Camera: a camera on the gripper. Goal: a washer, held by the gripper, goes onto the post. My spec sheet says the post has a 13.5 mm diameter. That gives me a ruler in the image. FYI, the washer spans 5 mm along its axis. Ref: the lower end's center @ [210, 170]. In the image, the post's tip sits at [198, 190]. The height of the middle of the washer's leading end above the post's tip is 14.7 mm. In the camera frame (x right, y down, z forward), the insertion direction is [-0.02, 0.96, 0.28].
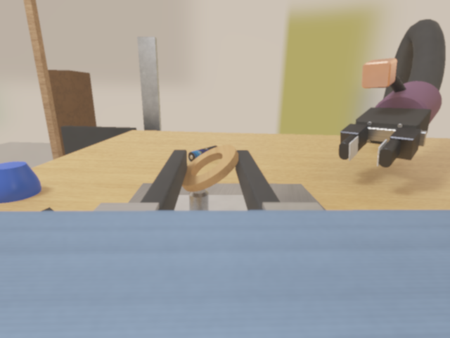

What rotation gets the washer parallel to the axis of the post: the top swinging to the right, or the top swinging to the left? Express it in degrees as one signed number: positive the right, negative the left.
+30.6
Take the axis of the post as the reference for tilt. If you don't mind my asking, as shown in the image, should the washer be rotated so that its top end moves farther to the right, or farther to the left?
Its top end should move 30.6° farther to the right.
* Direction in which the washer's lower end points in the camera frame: [0.48, 0.78, 0.40]
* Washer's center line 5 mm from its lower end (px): [206, 164]
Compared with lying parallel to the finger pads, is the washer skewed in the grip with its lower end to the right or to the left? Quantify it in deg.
Hard to tell from this view: probably between 16.0° right and 46.0° right. A closer look or another angle would help.
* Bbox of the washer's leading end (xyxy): [183, 150, 239, 192]
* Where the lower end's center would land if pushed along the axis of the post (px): [210, 190]
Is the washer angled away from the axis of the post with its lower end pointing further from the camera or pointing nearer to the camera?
Further
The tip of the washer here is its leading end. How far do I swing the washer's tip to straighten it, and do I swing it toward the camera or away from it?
8.6°, toward the camera
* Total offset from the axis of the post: 8 mm
